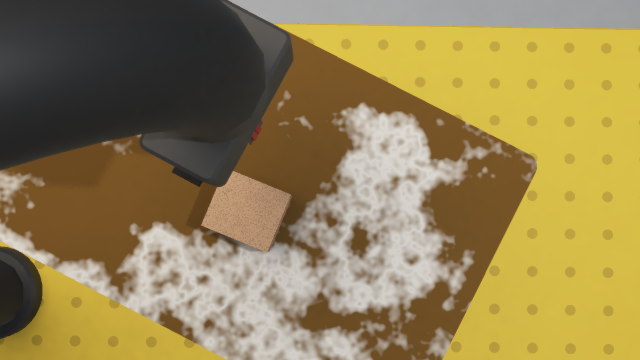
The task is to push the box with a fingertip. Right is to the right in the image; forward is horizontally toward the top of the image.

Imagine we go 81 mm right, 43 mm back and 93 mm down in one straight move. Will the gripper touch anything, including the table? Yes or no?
No
